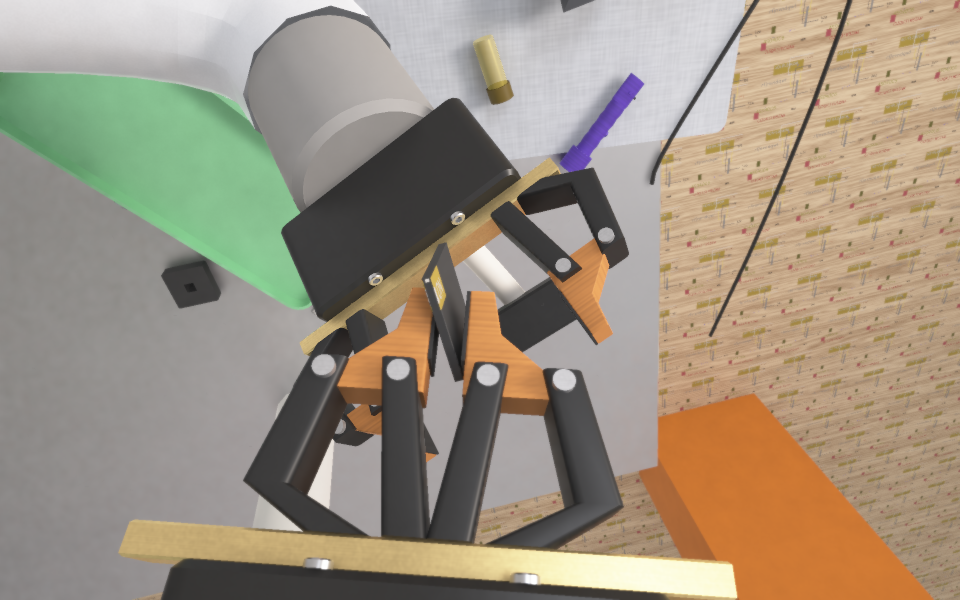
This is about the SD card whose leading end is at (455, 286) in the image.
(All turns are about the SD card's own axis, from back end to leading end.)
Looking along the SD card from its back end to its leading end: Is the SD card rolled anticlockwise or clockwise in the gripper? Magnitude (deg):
Anticlockwise, 18°
